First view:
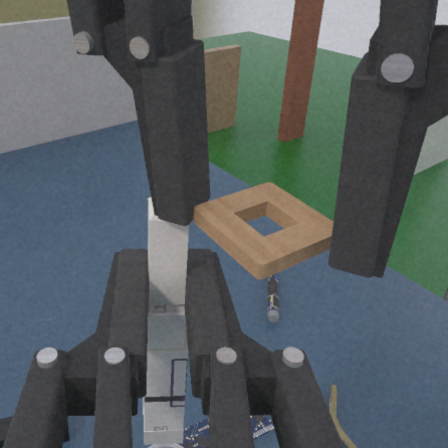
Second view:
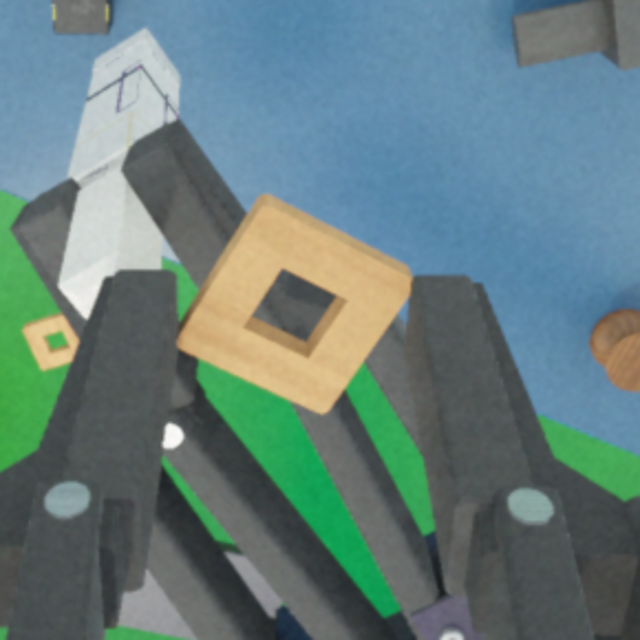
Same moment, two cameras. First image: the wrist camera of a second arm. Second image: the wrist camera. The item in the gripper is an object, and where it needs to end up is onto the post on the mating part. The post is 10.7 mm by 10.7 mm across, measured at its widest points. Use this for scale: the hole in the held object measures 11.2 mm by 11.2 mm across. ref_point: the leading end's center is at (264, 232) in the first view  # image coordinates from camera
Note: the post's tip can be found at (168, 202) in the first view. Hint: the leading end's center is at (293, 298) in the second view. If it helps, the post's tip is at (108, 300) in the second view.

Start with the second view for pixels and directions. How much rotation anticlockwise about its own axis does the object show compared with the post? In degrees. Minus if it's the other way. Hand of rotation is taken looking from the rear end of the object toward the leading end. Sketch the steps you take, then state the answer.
Across its leading end, its midline runs from (217, 261) to (366, 334)
Matched to the post, that would run from (246, 233) to (337, 360)
So it's rolled about 27° anticlockwise
Final answer: +27
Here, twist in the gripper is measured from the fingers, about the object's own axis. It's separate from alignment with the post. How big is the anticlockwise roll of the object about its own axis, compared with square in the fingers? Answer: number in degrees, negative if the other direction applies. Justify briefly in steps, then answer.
Across its leading end, its midline runs from (217, 261) to (366, 334)
Square in the fingers, that would run from (205, 299) to (379, 297)
So it's rolled about 29° clockwise
Final answer: -29
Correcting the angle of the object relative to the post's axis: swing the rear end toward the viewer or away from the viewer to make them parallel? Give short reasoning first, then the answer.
If it were straight, the object would be seen about 32° from end-on
It's seen about 30° from end-on
Its rear end leans 32 - 30 = 2° toward the viewer, so its leading end points away from the viewer
Final answer: Away
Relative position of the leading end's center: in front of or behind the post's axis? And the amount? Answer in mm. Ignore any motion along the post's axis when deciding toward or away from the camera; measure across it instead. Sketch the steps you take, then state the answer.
The second view: leading end at (293, 298), post at (108, 300)
The first view: leading end at (264, 232), post at (168, 202)
Let g be the gap along the axis, d the offset away from the second view's camera, and s the offset to the right in the second view
s ≈ 27.2 mm
In the second view it looks -2.9 mm out along the axis: 0.53 g + 0.84 d - 0.14 s = -2.9
In the first view it looks -6.7 mm out along the axis: 0.82 g - 0.51 d - 0.26 s = -6.7
Solving: g = 0.8 mm, d = 0.6 mm
Final answer: 0.6 mm behind
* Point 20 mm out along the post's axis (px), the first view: (169, 137)
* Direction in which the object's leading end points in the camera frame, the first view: [-0.01, 0.88, 0.47]
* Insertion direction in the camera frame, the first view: [-0.01, 0.86, 0.50]
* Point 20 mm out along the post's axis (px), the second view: (97, 384)
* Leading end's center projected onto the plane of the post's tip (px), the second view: (292, 295)
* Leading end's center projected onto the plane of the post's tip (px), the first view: (263, 235)
